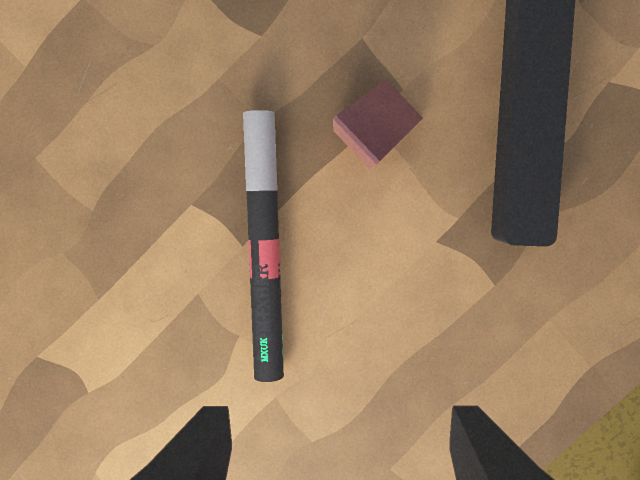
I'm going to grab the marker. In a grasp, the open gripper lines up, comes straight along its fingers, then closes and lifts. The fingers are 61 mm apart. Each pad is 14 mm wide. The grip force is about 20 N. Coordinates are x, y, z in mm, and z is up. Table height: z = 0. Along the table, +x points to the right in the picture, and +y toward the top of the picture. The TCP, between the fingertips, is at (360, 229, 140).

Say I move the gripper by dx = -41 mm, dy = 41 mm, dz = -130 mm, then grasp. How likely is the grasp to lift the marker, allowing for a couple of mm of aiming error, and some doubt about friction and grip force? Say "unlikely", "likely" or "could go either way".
likely

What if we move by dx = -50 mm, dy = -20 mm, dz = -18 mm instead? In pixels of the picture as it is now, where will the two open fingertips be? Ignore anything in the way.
(89, 457) and (279, 458)
